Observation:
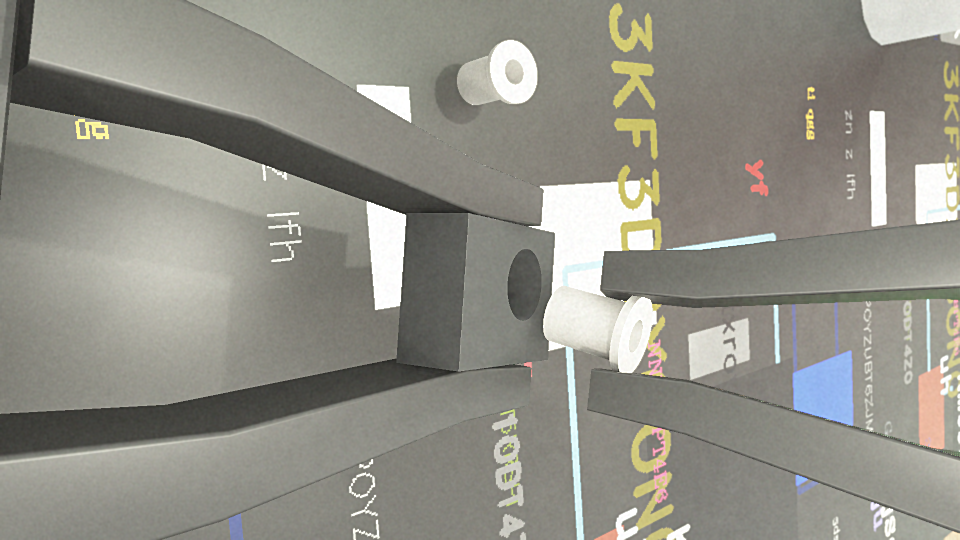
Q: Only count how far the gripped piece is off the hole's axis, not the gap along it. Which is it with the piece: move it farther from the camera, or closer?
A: Move it closer to the camera, 10.5 mm.
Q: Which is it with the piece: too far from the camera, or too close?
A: Too far from the camera, 10.5 mm.
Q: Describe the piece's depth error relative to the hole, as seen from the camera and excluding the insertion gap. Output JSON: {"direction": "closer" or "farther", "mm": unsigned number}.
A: {"direction": "farther", "mm": 10.5}
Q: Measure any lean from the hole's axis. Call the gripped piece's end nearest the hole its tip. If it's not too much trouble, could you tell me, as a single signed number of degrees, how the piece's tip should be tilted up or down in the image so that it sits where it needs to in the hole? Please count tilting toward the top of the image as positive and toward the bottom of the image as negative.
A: -11°
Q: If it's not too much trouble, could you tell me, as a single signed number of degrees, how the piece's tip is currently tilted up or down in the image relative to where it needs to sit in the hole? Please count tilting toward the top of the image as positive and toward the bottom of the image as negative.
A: +11°
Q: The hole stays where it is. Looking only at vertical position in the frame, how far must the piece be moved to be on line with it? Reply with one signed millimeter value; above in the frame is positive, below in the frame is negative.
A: +6.2 mm
